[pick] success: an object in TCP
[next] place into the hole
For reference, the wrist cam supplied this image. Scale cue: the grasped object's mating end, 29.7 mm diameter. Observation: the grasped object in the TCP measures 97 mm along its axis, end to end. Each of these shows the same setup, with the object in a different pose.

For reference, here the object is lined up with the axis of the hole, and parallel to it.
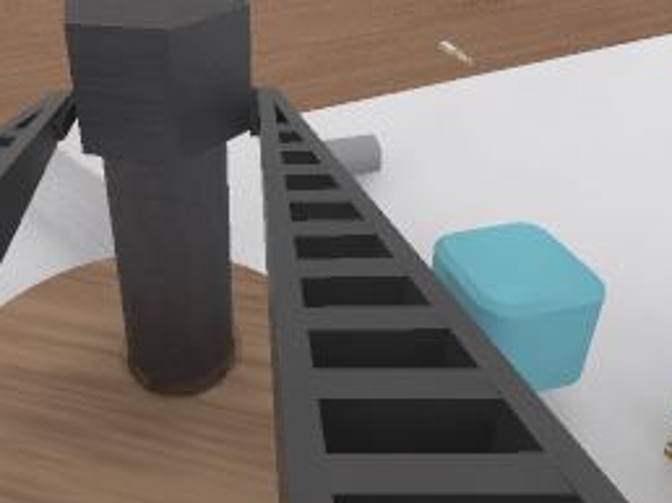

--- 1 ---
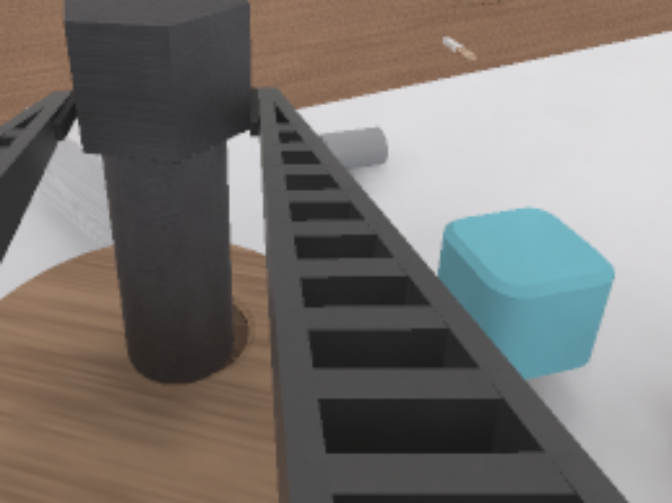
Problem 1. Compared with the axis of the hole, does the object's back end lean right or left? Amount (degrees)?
0°
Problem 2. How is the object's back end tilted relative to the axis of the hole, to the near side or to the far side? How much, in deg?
far side, 1°
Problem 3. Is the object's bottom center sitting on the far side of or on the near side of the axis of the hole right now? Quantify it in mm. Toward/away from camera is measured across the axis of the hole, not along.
near side, 4 mm

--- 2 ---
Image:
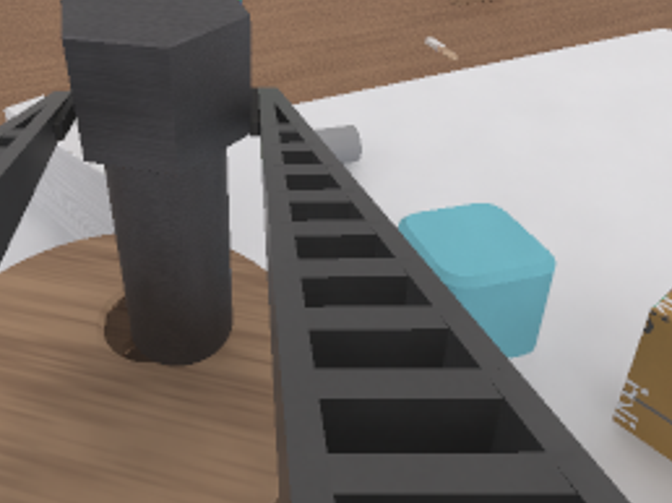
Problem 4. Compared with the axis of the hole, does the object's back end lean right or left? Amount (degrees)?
left, 1°
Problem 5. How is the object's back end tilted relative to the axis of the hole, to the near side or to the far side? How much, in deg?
near side, 5°
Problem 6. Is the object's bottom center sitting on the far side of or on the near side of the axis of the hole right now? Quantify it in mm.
near side, 6 mm
